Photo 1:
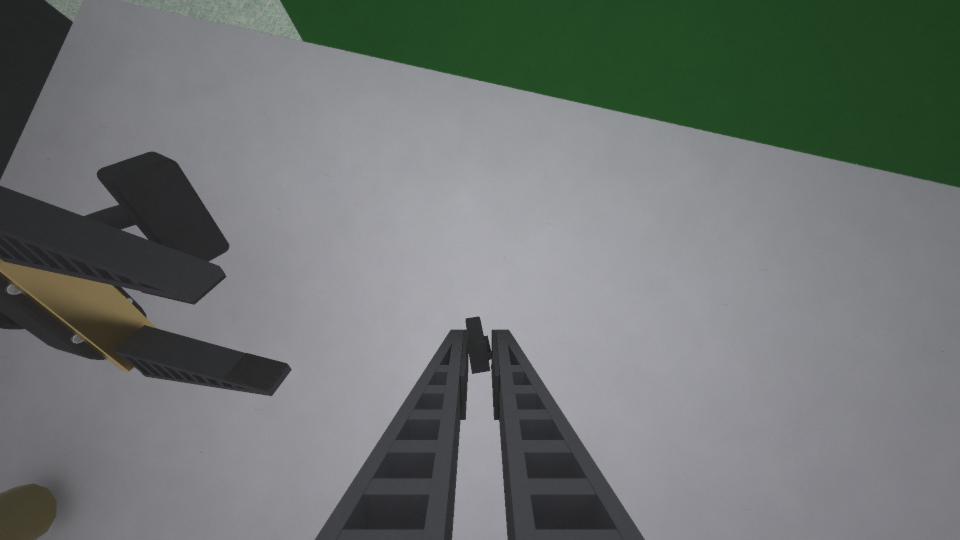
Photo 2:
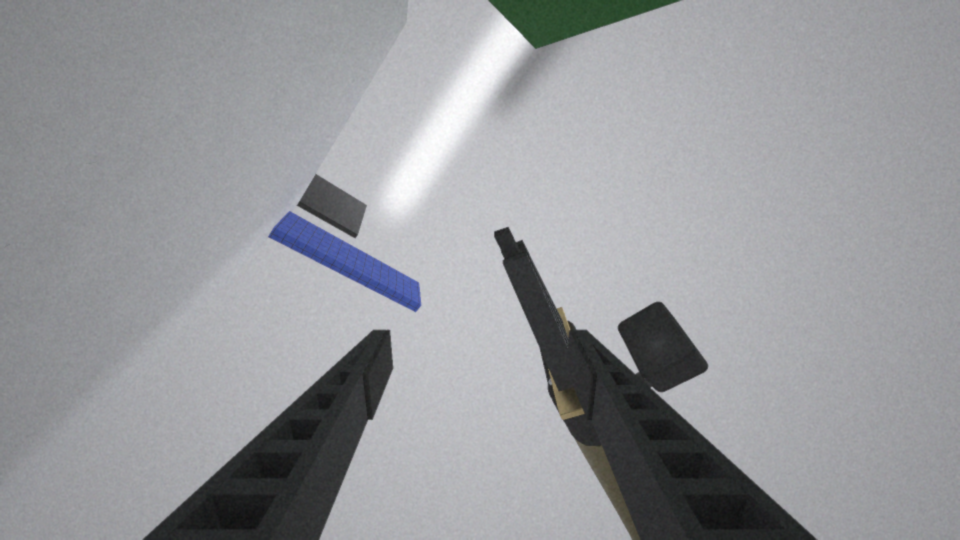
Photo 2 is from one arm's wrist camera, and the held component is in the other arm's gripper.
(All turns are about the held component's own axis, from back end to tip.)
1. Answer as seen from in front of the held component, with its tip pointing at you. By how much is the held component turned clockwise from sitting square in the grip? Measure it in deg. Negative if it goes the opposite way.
8
